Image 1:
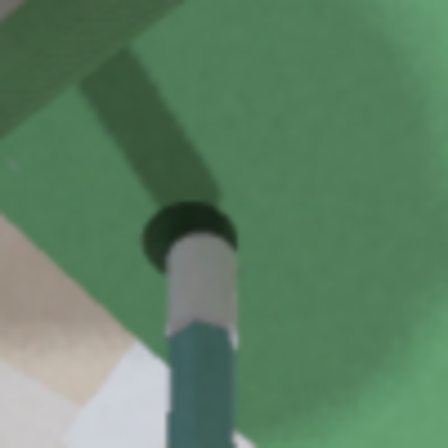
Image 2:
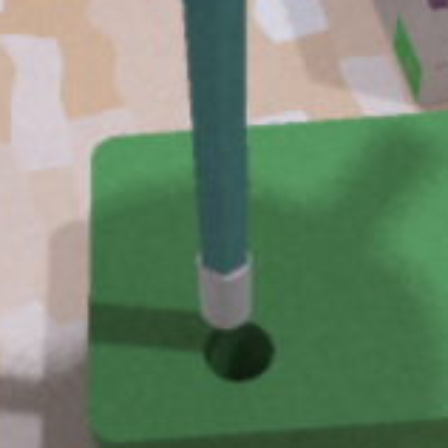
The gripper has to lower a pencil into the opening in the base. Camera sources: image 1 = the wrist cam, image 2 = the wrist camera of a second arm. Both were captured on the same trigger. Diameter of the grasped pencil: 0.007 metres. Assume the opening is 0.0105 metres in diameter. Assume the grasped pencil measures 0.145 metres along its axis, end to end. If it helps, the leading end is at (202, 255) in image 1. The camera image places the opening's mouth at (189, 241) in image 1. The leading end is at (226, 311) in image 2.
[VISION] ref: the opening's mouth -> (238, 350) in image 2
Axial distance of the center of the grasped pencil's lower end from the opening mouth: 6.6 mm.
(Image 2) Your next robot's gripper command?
Shift the pencil 1.5 mm right and 2.7 mm toward the camera. Then slide it straight in.
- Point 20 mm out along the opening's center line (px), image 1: (191, 357)
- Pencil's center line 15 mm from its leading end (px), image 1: (201, 349)
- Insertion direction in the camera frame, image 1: [-0.04, -0.68, 0.73]
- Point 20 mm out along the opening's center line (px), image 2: (234, 272)
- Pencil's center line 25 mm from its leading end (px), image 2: (221, 206)
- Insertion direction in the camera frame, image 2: [0.05, 0.58, 0.81]
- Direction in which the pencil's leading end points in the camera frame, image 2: [0.03, 0.56, 0.83]
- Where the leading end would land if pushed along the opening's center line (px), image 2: (227, 335)
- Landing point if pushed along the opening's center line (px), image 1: (201, 219)
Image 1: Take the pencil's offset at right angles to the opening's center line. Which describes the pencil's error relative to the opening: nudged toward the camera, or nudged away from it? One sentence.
It's nudged toward the camera.
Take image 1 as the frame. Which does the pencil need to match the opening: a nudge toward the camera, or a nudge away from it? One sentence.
It needs a nudge away from the camera.
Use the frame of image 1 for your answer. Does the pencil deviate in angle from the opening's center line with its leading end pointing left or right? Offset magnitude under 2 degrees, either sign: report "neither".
neither
